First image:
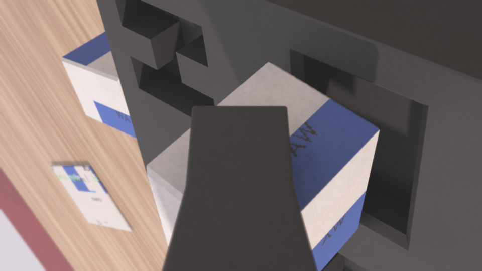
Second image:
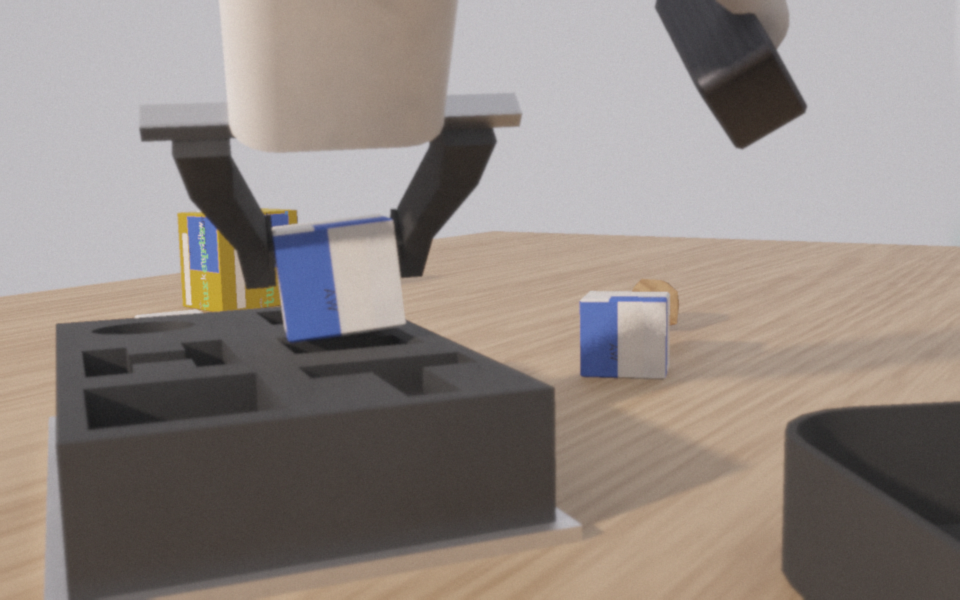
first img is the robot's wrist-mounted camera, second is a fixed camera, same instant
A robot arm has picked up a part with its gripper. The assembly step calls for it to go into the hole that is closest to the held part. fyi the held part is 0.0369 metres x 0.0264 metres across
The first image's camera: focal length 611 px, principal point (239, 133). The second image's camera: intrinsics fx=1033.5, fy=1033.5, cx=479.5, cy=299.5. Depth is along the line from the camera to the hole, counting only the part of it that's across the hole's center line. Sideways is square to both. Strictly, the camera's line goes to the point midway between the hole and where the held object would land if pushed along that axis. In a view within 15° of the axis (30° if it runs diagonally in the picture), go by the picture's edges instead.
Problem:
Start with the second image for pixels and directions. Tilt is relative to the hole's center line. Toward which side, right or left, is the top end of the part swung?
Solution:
left
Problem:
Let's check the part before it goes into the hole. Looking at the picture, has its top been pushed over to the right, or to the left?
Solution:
Left
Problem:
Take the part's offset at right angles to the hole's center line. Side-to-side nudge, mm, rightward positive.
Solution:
1.5 mm
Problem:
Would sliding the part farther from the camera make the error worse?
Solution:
Yes
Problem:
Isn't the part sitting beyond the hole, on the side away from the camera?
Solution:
Yes
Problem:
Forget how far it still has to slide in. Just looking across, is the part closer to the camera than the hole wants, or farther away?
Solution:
farther away
